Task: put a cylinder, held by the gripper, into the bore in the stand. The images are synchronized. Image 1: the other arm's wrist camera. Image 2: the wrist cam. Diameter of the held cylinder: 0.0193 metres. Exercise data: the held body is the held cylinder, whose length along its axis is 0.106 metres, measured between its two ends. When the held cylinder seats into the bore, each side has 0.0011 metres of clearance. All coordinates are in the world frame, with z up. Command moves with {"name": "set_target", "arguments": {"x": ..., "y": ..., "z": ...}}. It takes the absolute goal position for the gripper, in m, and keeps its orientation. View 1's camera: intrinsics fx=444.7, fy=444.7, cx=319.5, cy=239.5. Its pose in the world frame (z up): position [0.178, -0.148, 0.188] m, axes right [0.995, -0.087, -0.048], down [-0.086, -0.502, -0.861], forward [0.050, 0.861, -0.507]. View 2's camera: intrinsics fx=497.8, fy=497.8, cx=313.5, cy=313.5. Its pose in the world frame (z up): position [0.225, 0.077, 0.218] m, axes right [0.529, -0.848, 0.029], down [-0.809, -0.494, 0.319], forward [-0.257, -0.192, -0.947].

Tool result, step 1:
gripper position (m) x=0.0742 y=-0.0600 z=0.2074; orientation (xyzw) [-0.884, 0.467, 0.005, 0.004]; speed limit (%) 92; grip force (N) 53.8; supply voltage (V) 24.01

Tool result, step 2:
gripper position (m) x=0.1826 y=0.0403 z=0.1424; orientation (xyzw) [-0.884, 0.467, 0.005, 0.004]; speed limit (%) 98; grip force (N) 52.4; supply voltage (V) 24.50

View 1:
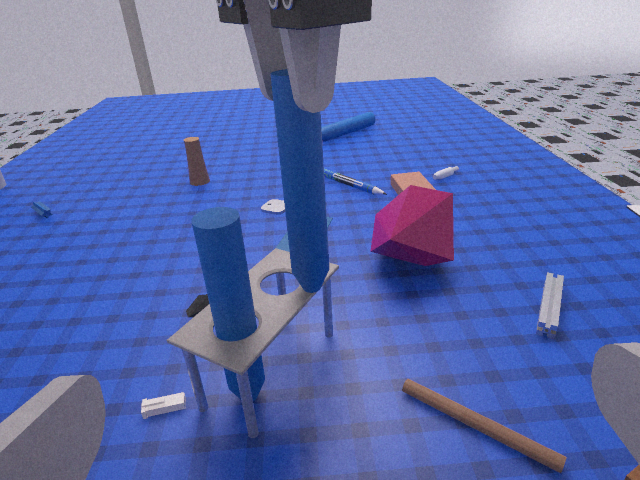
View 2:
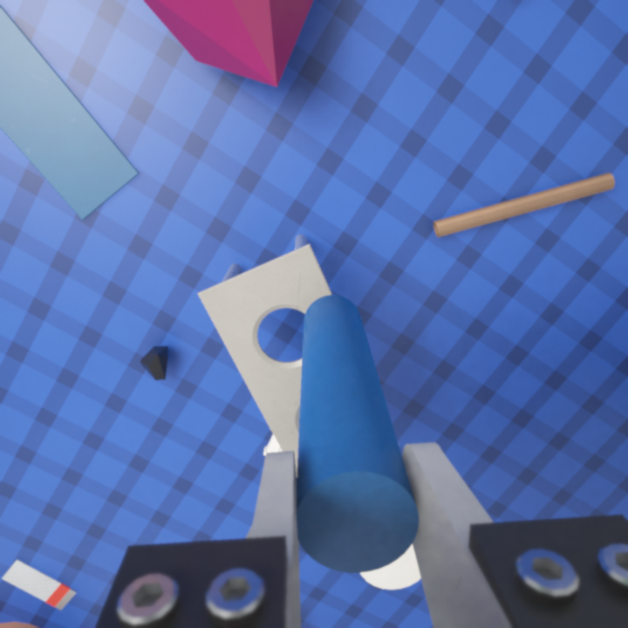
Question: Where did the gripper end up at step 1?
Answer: x=0.0742 y=-0.0600 z=0.2074

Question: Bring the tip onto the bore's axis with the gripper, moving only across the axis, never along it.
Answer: {"name": "set_target", "arguments": {"x": 0.1660, "y": 0.0488, "z": 0.1424}}
